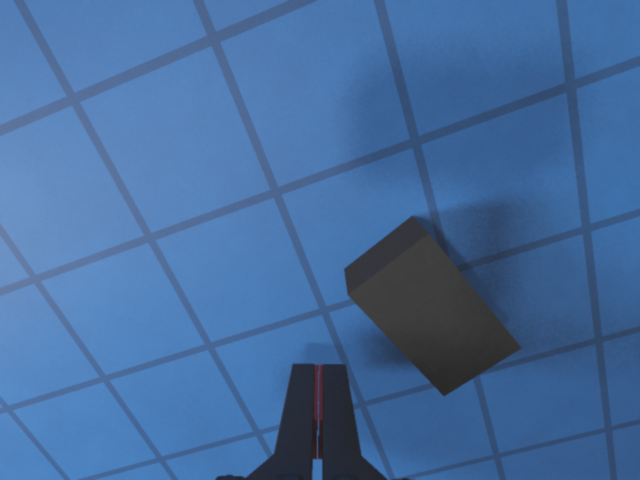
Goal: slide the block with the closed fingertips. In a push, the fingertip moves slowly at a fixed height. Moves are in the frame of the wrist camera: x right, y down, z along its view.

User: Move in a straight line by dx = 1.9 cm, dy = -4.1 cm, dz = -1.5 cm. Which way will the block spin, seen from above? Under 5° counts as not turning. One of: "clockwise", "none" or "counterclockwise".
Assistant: clockwise
